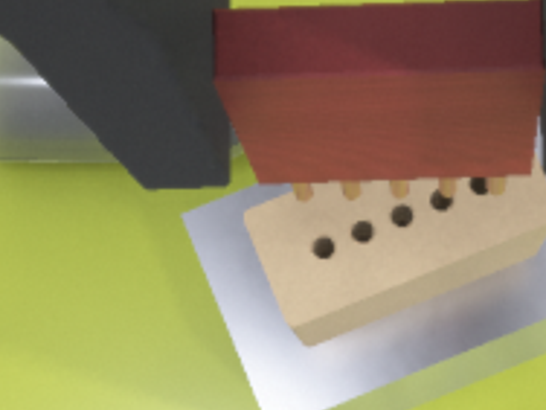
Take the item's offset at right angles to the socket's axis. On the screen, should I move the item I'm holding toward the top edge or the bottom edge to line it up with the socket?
top
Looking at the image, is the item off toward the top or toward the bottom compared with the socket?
It's off toward the bottom of the image.
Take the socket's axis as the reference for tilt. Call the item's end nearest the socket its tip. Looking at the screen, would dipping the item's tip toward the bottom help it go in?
No
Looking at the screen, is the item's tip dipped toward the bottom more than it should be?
Yes
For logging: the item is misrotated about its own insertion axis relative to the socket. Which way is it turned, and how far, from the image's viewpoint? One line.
clockwise 21 degrees
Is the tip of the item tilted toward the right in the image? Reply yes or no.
yes
